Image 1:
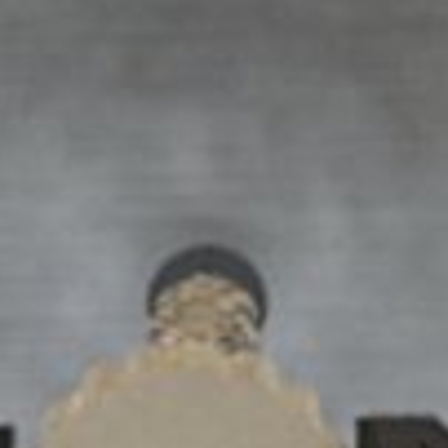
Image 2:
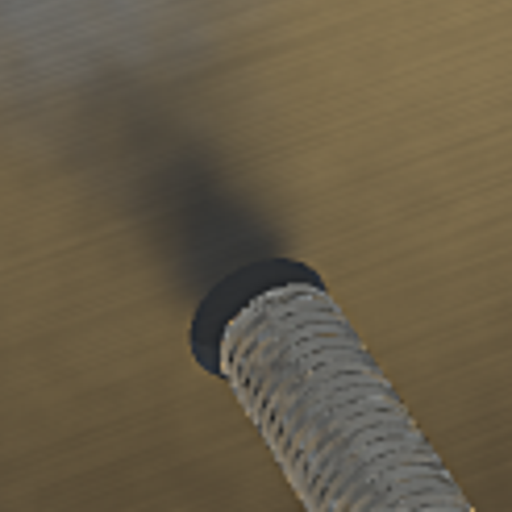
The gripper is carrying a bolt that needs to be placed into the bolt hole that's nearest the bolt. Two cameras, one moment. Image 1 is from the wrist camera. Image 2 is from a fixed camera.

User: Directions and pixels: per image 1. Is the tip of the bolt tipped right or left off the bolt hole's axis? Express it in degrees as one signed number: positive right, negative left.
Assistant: 1.6
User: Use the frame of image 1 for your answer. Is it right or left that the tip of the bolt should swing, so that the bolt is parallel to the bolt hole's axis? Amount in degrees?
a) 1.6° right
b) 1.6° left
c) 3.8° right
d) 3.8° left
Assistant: b
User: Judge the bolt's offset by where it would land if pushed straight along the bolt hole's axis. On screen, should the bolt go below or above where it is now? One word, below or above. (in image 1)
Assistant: above
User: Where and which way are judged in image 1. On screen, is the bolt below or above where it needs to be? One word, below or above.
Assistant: below
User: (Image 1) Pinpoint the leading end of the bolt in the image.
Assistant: [205, 327]
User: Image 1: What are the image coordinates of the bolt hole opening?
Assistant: [207, 304]
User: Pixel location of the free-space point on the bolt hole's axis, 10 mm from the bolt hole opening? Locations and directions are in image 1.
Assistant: [208, 337]
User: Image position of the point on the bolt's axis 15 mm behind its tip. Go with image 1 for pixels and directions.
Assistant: [200, 382]
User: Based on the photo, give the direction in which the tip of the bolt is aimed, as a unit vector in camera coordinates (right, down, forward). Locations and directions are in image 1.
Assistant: [0.01, -0.29, 0.96]
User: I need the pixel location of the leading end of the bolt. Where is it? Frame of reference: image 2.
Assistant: [278, 336]
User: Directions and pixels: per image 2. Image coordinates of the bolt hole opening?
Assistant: [259, 319]
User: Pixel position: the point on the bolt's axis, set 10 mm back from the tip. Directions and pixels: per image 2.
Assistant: [341, 434]
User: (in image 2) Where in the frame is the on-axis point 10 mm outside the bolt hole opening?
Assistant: [316, 418]
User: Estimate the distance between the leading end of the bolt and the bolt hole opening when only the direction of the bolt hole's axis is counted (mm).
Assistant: 3.2
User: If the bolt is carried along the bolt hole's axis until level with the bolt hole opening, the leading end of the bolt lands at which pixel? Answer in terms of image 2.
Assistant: [260, 306]
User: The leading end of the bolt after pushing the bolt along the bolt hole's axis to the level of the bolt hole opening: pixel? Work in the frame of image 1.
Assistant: [204, 317]
